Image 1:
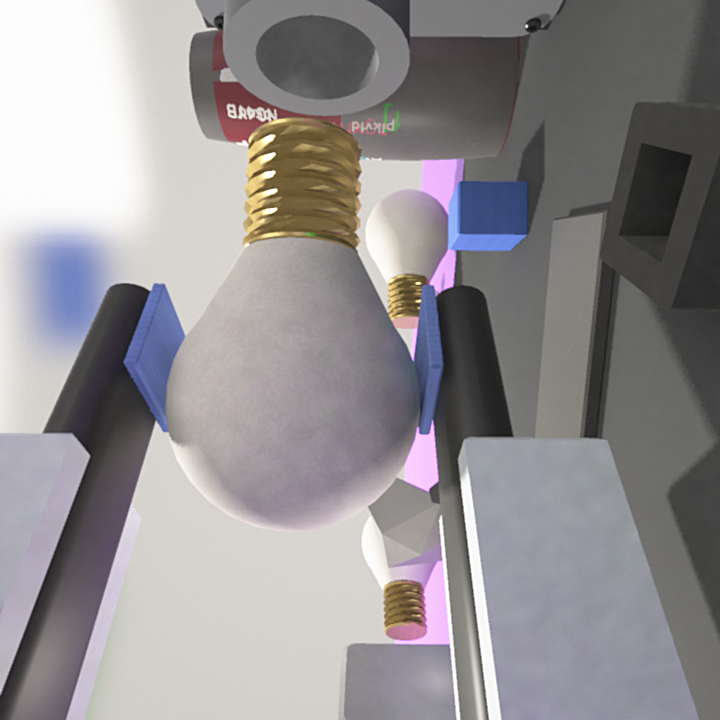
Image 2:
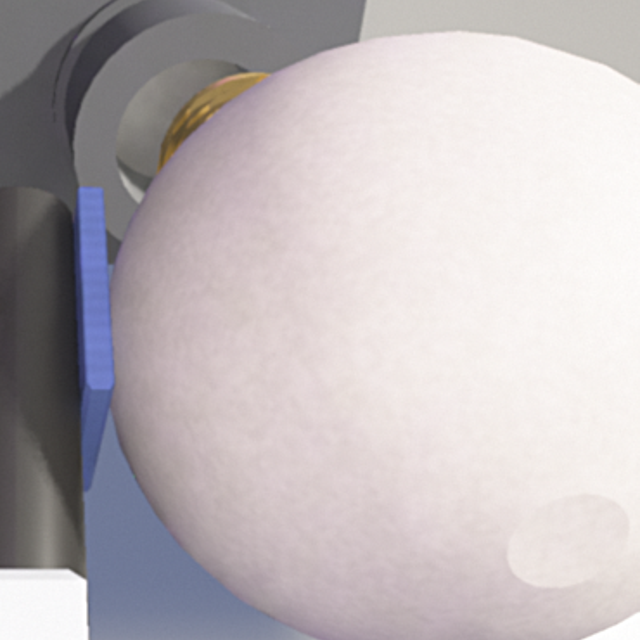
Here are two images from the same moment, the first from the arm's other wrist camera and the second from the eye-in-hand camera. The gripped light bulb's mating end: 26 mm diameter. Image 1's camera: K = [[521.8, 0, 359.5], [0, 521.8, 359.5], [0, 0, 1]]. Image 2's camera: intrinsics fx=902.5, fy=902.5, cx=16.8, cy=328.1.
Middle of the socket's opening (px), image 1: (317, 62)
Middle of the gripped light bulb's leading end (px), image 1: (305, 147)
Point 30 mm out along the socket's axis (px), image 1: (314, 189)
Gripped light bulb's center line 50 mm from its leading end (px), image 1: (297, 367)
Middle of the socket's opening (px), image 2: (199, 144)
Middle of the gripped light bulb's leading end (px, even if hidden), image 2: (244, 159)
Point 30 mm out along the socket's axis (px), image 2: (242, 203)
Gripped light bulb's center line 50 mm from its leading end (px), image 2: (371, 309)
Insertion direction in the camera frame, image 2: [-0.01, -0.44, 0.90]
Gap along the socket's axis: 18.6 mm
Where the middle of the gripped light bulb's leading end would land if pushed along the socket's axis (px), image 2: (217, 127)
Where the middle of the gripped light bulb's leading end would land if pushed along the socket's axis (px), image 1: (307, 70)

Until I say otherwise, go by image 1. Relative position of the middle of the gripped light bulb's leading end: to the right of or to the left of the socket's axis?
Left

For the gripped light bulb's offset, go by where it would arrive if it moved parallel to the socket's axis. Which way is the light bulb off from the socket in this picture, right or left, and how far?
Left, 2.3 mm

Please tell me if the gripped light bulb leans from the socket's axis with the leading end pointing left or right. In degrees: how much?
Right, 0.4°

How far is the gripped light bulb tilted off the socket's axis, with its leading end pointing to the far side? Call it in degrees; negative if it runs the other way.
0.4

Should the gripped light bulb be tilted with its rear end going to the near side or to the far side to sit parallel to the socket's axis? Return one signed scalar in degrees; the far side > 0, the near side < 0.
0.4

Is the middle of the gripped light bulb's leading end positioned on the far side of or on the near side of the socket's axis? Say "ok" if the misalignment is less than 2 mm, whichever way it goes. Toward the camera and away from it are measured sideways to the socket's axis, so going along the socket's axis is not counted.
Far side

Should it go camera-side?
Yes.
